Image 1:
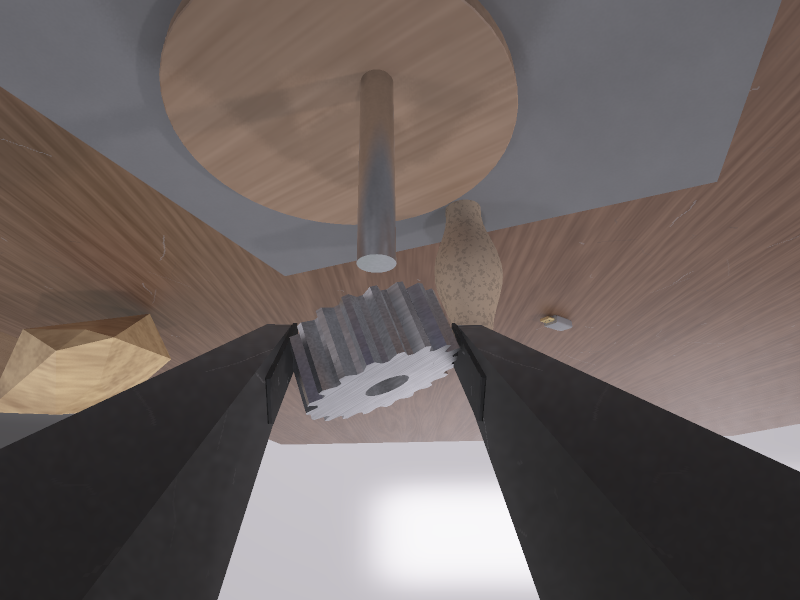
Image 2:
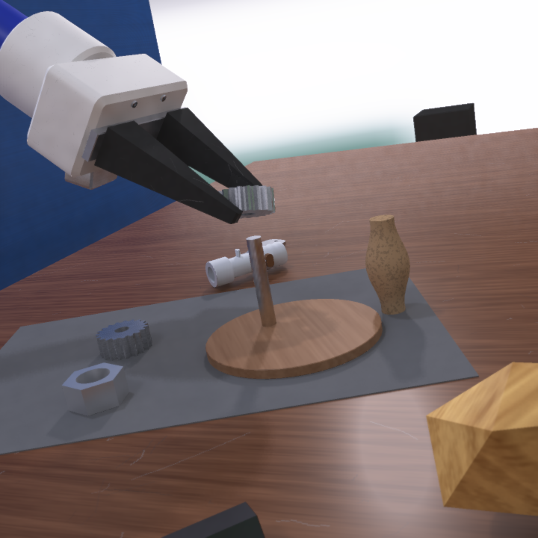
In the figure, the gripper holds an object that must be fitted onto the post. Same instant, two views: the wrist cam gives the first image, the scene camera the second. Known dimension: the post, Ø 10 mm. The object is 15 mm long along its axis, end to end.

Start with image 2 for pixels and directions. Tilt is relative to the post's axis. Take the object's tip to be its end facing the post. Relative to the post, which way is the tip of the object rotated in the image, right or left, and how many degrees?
Left, 6 degrees
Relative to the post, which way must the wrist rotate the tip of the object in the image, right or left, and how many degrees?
Right, 6 degrees
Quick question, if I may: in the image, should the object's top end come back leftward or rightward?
It should come back 6° leftward.
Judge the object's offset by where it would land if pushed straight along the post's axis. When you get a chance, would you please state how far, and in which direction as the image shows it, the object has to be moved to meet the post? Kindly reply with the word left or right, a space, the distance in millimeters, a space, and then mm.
right 1.3 mm
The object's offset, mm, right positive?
-1.3 mm
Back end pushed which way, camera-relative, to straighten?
Toward the camera.
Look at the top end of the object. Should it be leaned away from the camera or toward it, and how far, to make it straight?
Toward the camera, 20 degrees
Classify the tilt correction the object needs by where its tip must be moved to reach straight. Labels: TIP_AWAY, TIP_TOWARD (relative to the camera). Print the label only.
TIP_AWAY
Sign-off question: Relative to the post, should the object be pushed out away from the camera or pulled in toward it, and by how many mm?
Out away from the camera, 2.5 mm
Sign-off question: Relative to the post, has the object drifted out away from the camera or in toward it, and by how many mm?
In toward the camera, 2.5 mm
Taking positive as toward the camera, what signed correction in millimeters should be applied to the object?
-2.5 mm
